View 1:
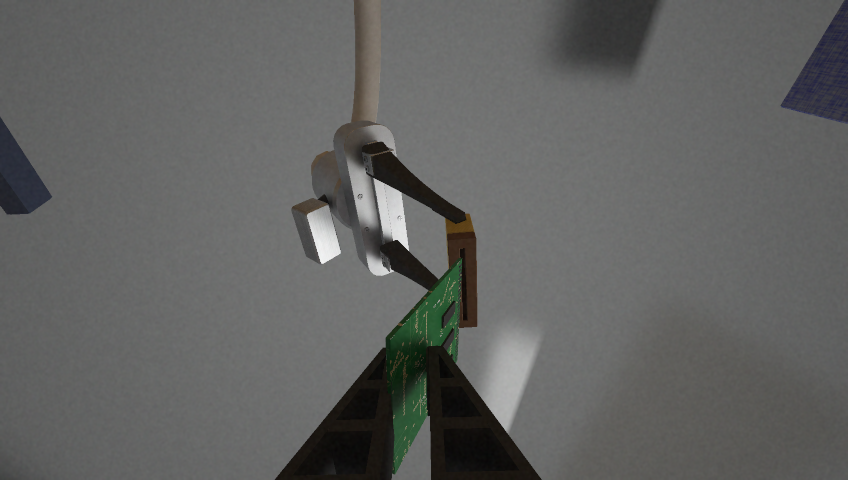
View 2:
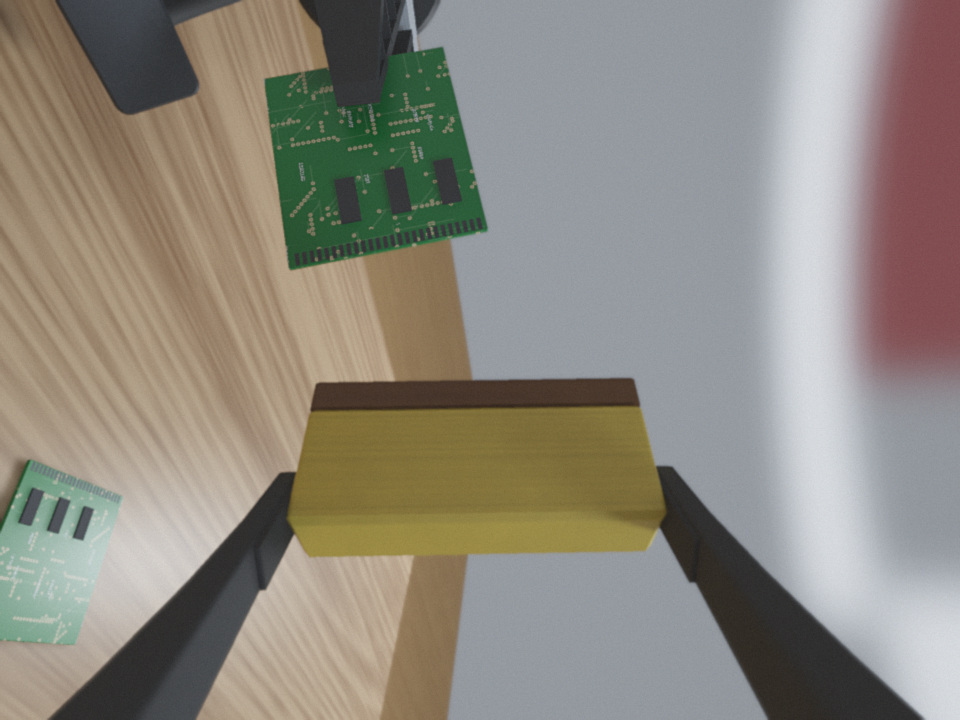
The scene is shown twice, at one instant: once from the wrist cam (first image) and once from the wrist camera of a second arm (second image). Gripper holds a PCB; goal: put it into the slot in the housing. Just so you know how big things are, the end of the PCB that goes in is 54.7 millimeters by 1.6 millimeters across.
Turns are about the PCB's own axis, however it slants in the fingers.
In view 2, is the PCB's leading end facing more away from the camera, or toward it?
toward
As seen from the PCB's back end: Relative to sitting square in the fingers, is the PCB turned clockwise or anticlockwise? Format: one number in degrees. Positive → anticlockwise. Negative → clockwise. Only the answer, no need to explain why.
-2
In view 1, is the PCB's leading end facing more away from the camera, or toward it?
away
